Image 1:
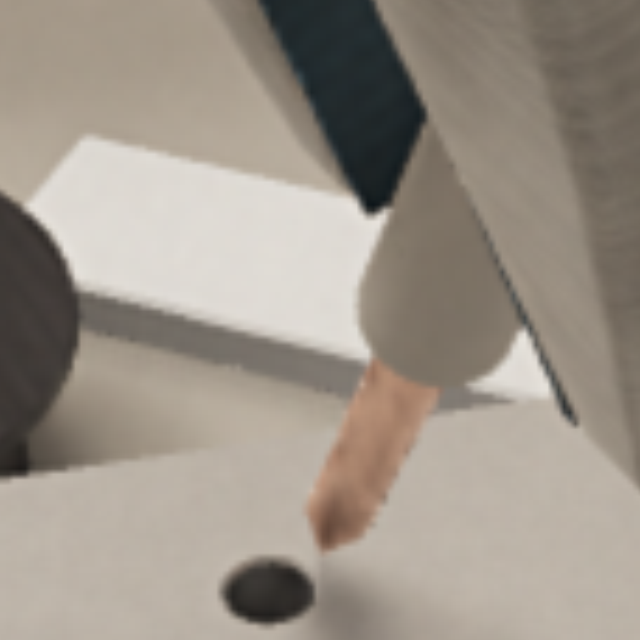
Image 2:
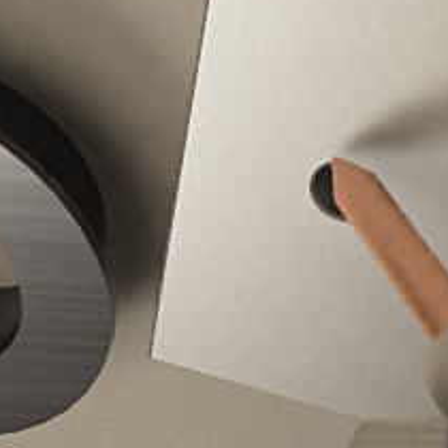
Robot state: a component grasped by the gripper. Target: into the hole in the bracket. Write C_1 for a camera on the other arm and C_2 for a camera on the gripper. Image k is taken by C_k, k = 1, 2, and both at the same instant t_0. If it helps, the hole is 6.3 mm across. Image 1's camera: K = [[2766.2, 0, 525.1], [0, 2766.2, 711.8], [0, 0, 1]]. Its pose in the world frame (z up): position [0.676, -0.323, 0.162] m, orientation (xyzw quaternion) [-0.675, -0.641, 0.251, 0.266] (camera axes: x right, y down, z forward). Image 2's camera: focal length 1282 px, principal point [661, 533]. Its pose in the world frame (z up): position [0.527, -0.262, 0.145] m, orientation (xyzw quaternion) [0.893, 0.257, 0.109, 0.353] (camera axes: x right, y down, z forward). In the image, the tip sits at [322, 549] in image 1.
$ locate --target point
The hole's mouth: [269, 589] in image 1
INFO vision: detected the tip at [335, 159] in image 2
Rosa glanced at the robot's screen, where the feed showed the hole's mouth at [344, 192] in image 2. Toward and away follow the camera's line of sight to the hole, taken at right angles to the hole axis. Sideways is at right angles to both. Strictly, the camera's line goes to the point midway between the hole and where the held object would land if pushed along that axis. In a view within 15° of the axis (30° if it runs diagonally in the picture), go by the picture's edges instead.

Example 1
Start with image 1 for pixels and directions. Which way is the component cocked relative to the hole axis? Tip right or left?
left
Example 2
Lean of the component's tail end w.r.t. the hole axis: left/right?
right
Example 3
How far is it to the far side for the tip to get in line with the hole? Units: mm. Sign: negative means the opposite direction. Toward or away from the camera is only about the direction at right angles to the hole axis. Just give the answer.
-2.1
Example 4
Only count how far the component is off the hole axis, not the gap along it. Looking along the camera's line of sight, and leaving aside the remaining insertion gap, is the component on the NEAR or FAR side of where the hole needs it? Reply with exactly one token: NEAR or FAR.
FAR
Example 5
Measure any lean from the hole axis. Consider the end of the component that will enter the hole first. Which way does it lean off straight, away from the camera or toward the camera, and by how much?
Away from the camera, 25°
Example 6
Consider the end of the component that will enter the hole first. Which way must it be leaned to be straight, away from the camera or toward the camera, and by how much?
Toward the camera, 25°
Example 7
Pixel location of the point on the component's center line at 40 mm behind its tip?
[446, 292]
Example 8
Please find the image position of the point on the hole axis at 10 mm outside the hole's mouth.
[259, 484]
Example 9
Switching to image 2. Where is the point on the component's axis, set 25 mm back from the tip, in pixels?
[425, 285]
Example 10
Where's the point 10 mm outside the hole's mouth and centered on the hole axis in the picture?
[327, 242]
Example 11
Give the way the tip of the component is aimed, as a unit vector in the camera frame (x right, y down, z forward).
[-0.47, -0.62, 0.62]
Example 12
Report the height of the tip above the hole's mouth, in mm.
1.5 mm
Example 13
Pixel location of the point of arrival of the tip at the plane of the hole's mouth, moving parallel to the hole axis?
[337, 152]
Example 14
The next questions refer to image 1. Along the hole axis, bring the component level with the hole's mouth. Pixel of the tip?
[323, 565]
